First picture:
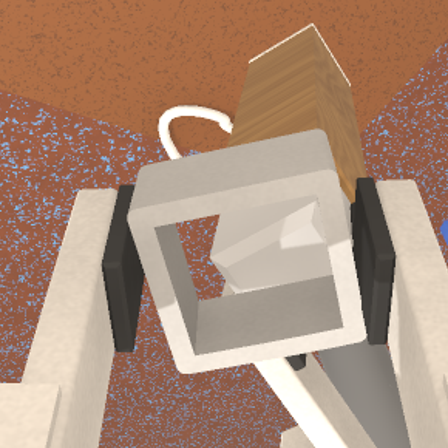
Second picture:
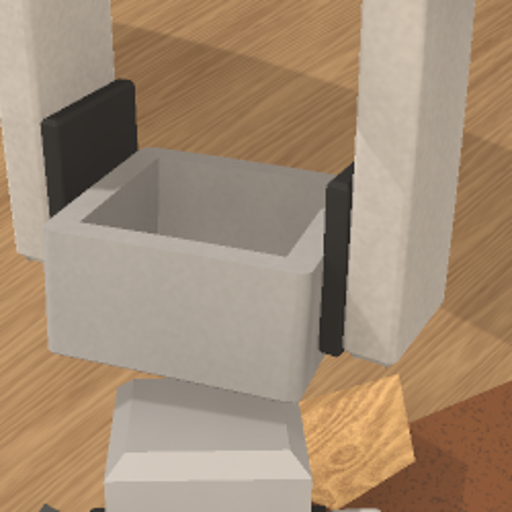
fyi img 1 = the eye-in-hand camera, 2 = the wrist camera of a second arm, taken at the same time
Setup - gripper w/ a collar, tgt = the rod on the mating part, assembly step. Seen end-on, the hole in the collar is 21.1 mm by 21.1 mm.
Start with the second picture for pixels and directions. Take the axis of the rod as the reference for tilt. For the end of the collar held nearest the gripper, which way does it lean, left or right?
right

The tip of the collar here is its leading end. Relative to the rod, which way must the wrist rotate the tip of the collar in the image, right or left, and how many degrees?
Right, 2.7 degrees

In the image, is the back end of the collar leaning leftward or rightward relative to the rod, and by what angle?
Rightward, 2.7°

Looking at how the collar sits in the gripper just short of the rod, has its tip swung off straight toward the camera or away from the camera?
Its tip has swung 4.8° away from the camera.

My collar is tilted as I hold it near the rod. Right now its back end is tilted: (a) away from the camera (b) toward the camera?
b

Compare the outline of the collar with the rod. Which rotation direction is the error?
Clockwise

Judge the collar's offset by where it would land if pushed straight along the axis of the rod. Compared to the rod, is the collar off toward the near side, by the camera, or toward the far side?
Toward the far side, 13.2 mm.

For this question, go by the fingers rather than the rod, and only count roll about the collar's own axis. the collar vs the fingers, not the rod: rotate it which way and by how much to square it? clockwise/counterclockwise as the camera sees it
clockwise, 11.0°

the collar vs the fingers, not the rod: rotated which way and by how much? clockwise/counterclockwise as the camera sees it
counterclockwise, 11.0°
